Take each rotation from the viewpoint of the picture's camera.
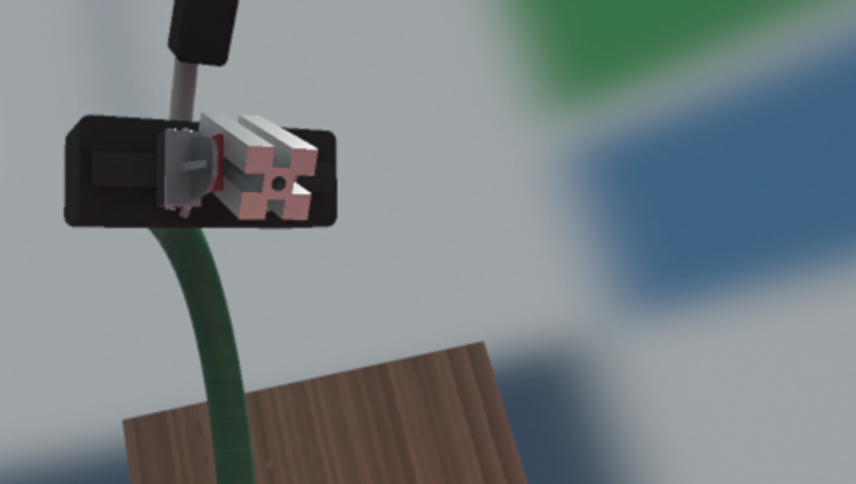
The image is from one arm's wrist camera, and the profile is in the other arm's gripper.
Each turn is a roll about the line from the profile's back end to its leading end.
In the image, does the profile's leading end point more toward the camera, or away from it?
toward
